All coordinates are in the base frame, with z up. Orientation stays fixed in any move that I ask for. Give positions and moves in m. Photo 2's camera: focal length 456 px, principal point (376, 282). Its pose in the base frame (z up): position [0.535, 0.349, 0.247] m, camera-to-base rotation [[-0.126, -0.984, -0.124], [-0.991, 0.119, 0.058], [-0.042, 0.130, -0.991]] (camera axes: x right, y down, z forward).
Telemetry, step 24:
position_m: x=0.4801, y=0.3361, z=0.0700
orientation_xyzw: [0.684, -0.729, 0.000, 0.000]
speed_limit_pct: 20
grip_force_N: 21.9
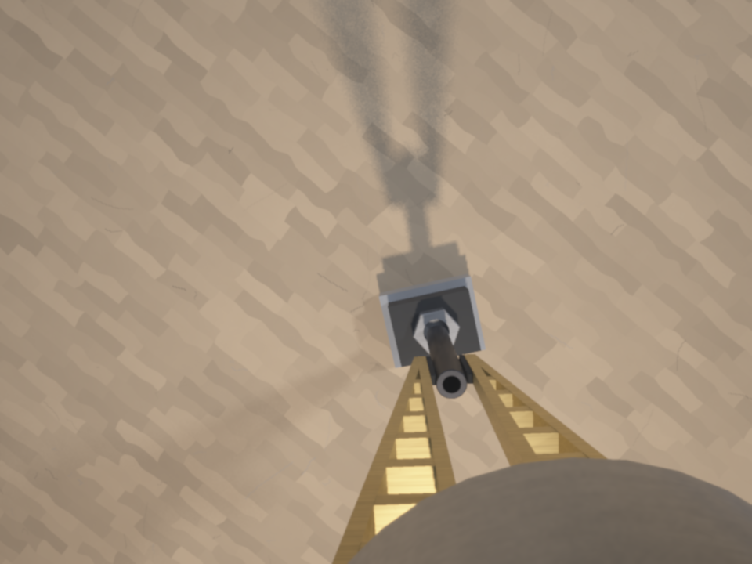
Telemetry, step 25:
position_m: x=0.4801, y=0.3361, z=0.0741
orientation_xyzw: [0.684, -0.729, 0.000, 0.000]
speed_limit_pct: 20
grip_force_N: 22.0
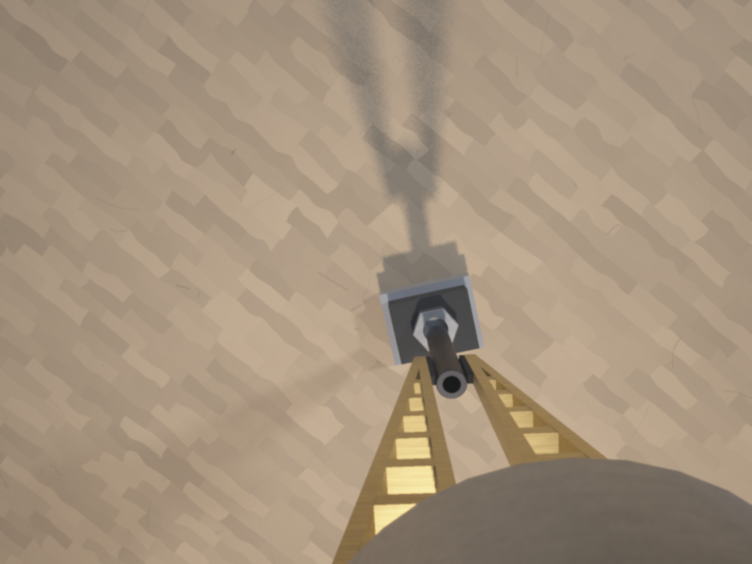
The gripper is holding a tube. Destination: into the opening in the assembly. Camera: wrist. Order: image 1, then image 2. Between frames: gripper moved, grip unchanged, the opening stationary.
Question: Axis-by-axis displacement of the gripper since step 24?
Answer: x=0.0000, y=0.0000, z=0.0041

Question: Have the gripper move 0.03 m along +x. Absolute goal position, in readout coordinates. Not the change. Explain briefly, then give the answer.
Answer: Now at x=0.4801, y=0.3361, z=0.0741
Move by x=0.0300, y=0.0000, z=0.0000
x: 0.4801 + 0.0300 = 0.5101
y: 0.3361 + 0.0000 = 0.3361
z: 0.0741 + 0.0000 = 0.0741
Final answer: x=0.5101, y=0.3361, z=0.0741

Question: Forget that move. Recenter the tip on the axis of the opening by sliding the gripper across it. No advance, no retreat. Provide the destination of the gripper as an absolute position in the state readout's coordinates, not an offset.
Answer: x=0.4815, y=0.3362, z=0.0741
